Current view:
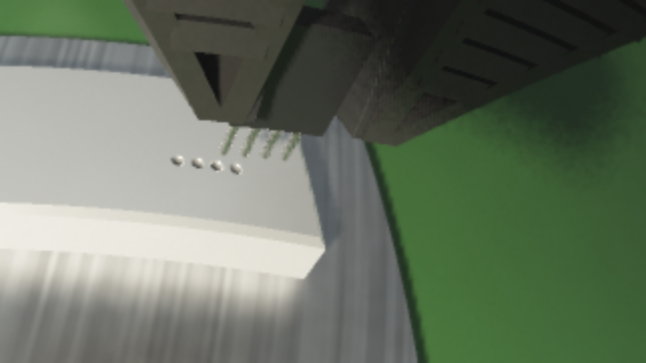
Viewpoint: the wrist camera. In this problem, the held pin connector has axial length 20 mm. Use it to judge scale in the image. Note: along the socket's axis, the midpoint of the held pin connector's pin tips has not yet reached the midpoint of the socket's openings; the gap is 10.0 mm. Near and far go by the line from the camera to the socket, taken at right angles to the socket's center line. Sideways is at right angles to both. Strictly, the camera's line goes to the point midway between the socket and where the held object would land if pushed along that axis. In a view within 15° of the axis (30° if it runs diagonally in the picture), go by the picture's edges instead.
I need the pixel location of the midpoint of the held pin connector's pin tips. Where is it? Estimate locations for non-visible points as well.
(254, 155)

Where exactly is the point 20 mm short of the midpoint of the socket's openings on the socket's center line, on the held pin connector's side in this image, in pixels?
(249, 50)

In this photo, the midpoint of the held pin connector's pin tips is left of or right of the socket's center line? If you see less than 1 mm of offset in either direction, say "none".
right

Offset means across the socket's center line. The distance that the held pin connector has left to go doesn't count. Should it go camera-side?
No.

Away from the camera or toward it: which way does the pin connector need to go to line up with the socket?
away

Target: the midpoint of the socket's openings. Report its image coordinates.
(207, 164)

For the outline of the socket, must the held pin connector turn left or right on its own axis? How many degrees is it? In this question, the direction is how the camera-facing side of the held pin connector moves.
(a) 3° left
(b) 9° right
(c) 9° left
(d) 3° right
c

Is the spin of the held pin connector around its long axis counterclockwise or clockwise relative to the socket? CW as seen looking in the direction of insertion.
counterclockwise

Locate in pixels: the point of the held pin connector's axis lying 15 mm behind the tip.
(301, 56)

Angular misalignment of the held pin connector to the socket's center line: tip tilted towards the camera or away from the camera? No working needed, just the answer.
towards

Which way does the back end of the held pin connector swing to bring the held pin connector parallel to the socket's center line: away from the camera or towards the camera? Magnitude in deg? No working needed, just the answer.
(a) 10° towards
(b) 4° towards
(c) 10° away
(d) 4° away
b

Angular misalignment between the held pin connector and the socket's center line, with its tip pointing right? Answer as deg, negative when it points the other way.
-1

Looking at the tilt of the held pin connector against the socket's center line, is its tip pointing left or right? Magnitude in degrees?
1° left

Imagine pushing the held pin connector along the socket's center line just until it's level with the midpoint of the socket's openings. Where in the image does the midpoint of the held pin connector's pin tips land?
(230, 206)
